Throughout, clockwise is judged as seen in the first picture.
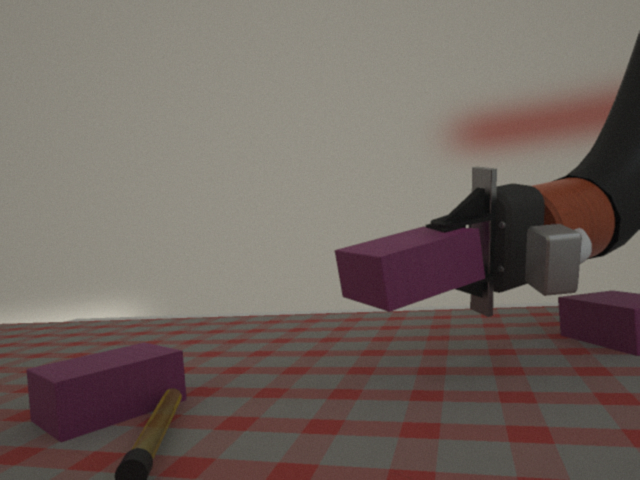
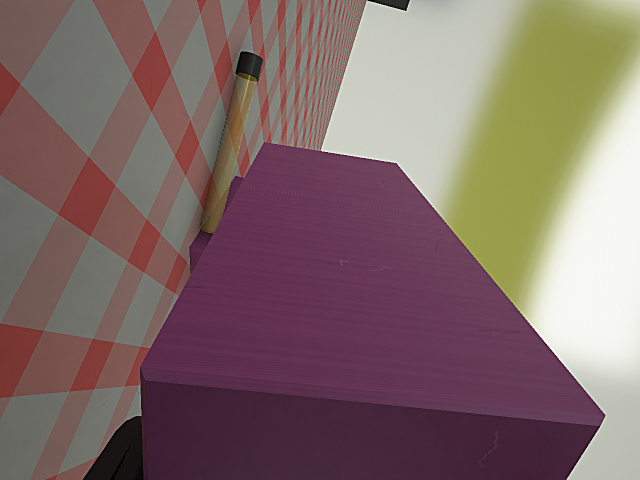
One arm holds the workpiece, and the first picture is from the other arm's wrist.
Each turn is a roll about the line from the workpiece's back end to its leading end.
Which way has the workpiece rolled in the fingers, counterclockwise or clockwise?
Counterclockwise

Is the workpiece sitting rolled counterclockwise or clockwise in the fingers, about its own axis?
Counterclockwise
